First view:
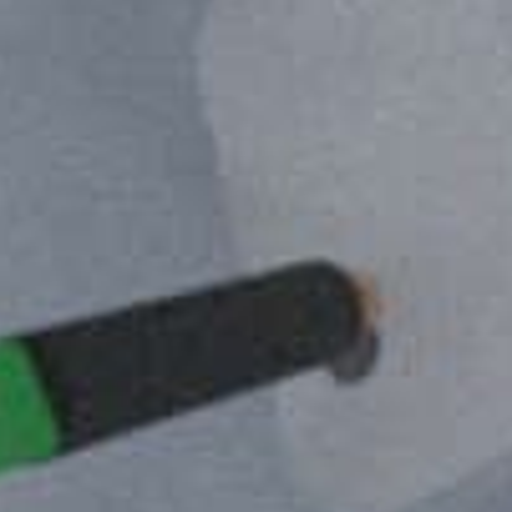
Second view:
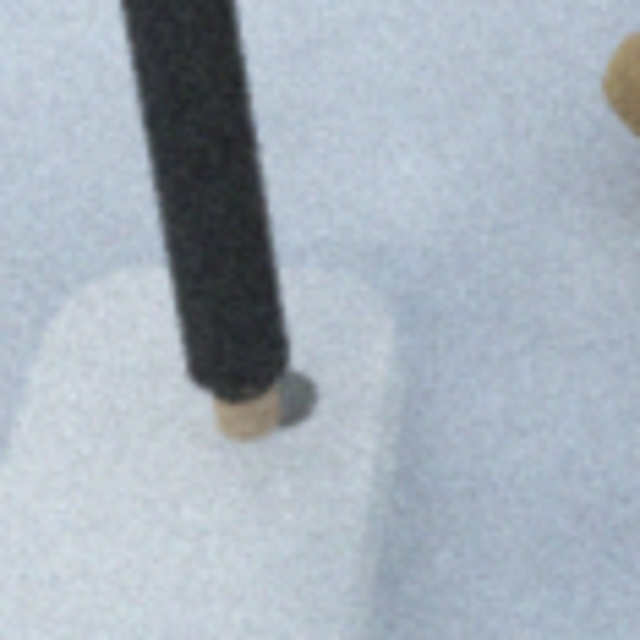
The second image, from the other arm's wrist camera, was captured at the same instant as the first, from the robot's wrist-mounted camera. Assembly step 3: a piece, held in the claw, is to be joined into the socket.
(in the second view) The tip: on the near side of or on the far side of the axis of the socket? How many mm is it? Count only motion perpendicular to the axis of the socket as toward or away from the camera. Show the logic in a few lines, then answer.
The second view: tip at [249, 423], socket at [283, 399]
The first view: tip at [355, 301], socket at [351, 349]
Let g be the gap along the axis, d the offset away from the second view's camera, and s the offset to the right in the second view
s ≈ -3.2 mm
In the second view it looks -1.1 mm out along the axis: 0.62 g + 0.78 d + 0.01 s = -1.1
In the first view it looks 0.6 mm out along the axis: 0.63 g - 0.65 d + 0.41 s = 0.6
Solving: g = 0.9 mm, d = -2.1 mm
=> 2.1 mm to the near side

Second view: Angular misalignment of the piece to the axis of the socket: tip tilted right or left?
Left

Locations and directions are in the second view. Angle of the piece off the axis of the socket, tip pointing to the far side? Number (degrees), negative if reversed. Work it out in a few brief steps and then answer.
Tip at [249, 423]
30 mm back along its center line: [193, 92]
If it were straight, that would be at [170, 173]
The difference has a component of 87.0 px to the far side
At about 9.44 px/mm, that's 87.0 / 9.44 = 9.2 mm
Its rear end leans asin(9.2 / 30) = 18° that way, so its tip points to the near side
=> -18

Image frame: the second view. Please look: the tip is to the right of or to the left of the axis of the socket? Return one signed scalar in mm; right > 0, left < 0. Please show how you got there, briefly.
Tip at [249, 423], socket at [283, 399]
Gap along the axis ≈ 0.9 mm
Pushed straight in, it lands at [251, 430]
Its miss has a component of 39.5 px left
Scale that way ≈ 12.29 px/mm
Offset = 39.5 / 12.29 = 3.2 mm
=> -3.2

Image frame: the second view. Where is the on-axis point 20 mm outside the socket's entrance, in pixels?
[236, 240]

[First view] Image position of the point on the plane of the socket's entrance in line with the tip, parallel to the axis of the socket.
[361, 302]

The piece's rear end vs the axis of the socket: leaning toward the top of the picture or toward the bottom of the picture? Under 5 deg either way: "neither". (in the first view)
Down

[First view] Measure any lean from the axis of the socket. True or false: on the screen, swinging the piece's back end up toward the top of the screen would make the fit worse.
False

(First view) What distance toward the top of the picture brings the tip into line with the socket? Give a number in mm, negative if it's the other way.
-3.8
